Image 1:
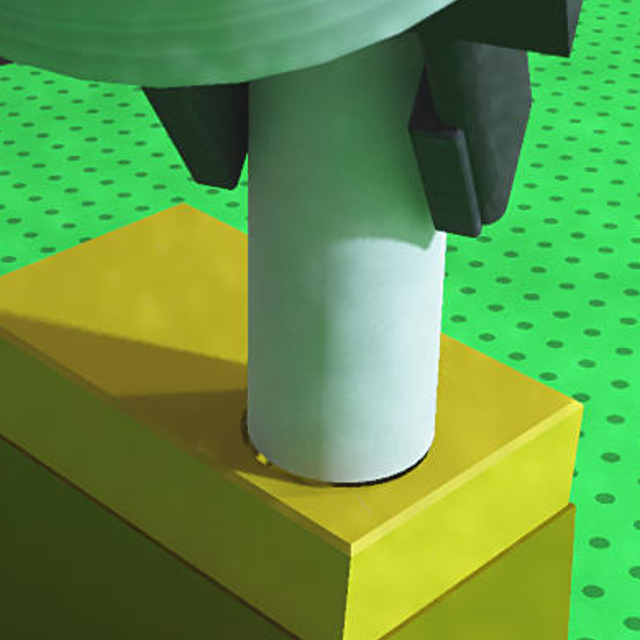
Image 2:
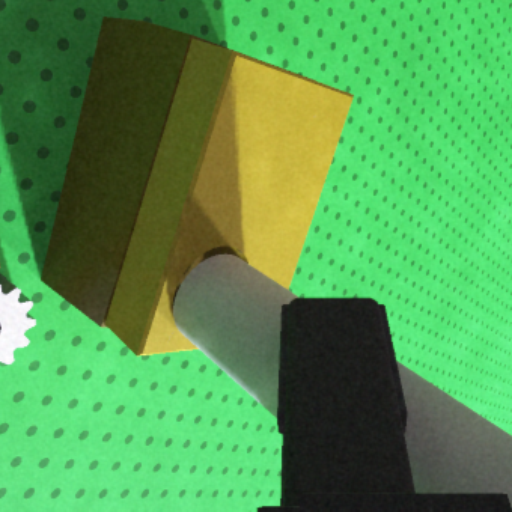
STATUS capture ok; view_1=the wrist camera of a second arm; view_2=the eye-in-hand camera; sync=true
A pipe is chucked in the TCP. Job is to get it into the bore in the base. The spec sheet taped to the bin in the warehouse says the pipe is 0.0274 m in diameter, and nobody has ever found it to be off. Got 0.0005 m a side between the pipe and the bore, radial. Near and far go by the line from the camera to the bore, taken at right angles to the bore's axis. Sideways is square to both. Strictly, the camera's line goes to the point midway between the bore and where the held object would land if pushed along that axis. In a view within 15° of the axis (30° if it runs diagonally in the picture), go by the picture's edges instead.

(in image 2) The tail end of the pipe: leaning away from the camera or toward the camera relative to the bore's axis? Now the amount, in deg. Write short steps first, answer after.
If it were straight, the pipe would be seen about 48° from end-on
It's seen about 45° from end-on
Its tail end leans 48 - 45 = 3° toward the camera, so its tip points away from the camera
=> Toward, 3°

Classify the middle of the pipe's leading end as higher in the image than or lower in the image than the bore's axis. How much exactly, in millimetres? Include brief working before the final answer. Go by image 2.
Tip at [213, 297], bore at [213, 289]
Gap along the axis ≈ 2.0 mm
Pushed straight in, it lands at [209, 294]
Its miss has a component of 5.6 px down in the image
Scale that way ≈ 3.44 px/mm
Offset = 5.6 / 3.44 = 1.6 mm
=> Lower, 1.6 mm
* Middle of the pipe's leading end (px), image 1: [340, 425]
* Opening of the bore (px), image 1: [335, 430]
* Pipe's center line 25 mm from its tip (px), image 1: [345, 278]
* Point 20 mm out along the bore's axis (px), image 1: [346, 313]
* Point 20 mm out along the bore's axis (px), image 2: [255, 321]
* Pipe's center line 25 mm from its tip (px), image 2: [265, 337]
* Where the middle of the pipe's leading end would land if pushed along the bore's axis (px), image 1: [339, 436]

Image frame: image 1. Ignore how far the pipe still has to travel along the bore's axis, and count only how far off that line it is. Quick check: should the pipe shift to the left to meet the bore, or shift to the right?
It should shift to the left.

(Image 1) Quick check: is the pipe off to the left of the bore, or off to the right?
It's off to the right.
